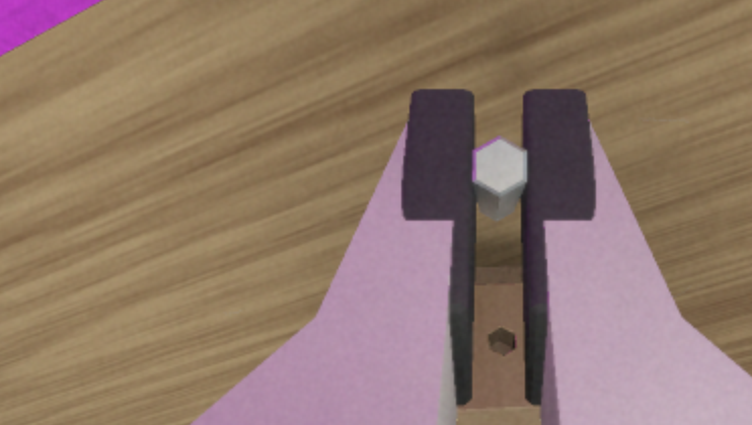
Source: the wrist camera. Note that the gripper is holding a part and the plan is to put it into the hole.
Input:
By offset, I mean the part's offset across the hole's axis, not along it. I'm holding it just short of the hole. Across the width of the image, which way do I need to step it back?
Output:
To the right.
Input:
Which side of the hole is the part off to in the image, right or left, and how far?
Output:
Left, 4.0 mm
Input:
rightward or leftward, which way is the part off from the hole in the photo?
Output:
leftward
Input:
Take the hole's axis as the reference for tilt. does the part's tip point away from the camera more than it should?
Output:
yes
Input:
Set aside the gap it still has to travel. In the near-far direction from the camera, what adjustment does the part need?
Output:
Move it nearer the camera.
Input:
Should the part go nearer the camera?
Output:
Yes
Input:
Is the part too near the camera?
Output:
No
